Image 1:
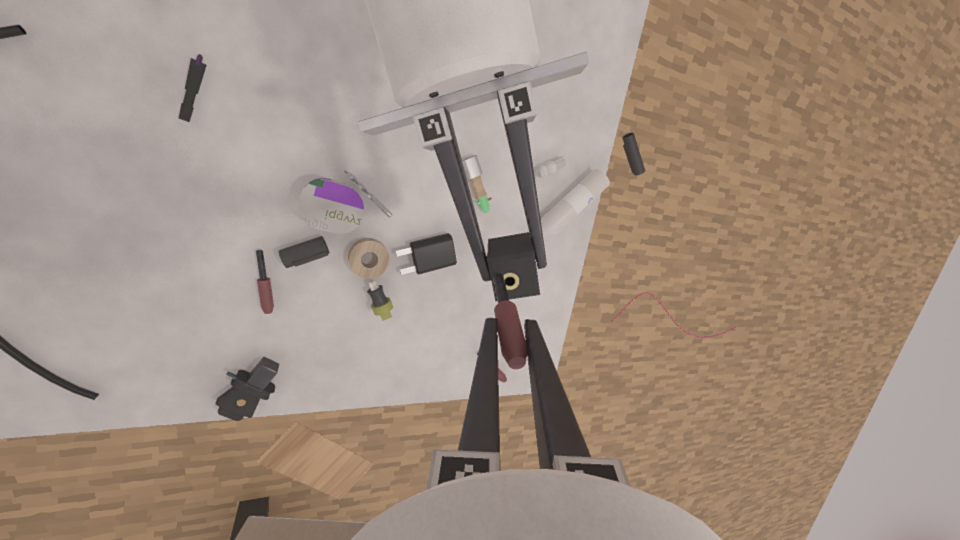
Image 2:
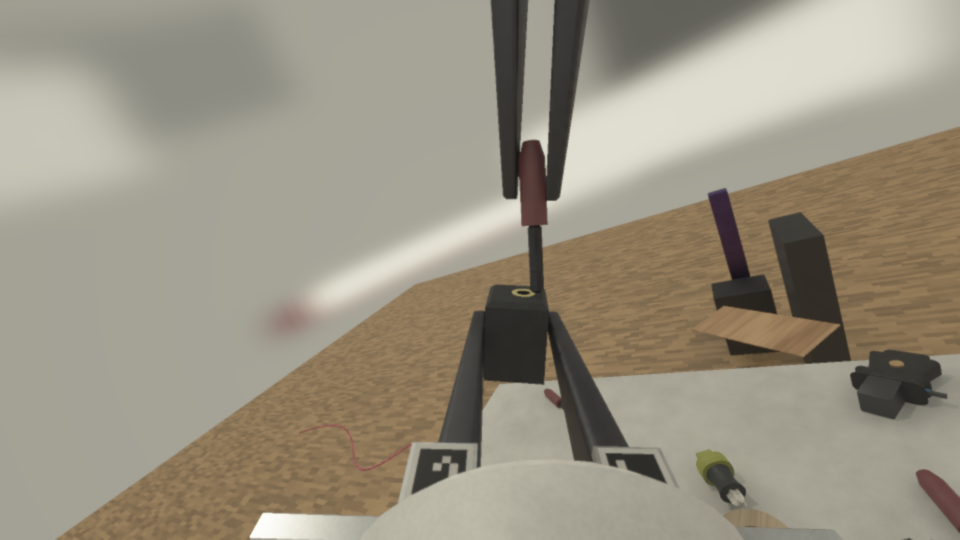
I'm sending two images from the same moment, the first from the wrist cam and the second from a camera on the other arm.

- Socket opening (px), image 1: (509, 281)
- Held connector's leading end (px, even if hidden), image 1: (498, 277)
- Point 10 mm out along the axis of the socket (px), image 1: (510, 289)
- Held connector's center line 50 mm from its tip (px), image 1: (511, 336)
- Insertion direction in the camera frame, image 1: [0.04, -0.40, 0.92]
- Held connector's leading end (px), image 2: (537, 292)
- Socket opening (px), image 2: (523, 292)
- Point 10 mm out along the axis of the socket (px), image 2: (524, 272)
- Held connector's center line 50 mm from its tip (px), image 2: (532, 179)
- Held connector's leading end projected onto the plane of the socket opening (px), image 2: (537, 296)
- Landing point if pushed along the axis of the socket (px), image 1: (498, 275)
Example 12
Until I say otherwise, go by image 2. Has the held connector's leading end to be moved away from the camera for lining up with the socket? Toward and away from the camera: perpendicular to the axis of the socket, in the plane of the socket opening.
Yes
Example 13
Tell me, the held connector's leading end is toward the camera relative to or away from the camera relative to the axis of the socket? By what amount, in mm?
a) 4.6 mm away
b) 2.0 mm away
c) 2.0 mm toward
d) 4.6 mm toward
d
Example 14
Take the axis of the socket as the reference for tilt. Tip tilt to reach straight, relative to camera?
10° away from the camera.
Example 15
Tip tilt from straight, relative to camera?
10° toward the camera.
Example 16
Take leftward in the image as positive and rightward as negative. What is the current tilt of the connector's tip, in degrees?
-5°
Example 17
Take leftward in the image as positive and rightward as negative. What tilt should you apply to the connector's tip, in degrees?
5°
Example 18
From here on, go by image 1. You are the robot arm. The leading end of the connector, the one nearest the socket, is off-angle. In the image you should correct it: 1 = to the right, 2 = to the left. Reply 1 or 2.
1
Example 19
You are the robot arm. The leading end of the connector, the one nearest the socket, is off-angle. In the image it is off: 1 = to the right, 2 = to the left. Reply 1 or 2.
2
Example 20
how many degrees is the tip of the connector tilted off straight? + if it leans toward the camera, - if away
+10°
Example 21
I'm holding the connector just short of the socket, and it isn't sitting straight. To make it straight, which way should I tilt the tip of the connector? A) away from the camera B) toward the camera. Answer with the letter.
A
